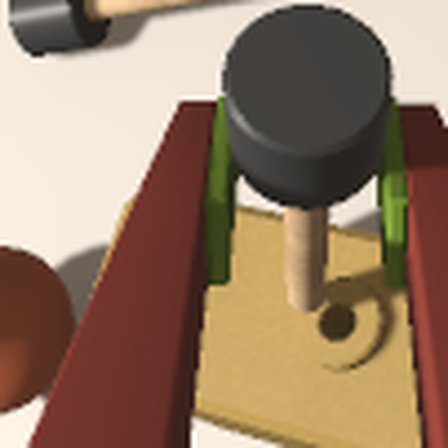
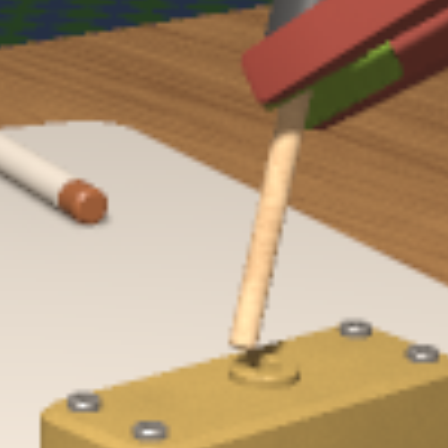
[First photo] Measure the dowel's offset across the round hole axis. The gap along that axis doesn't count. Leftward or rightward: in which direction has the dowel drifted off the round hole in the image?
Leftward
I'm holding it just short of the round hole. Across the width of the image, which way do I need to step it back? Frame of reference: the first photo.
To the right.
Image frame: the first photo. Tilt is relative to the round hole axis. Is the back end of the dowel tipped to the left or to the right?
right
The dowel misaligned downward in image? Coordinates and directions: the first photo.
No
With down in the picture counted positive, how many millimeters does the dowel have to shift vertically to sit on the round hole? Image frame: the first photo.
2.5 mm
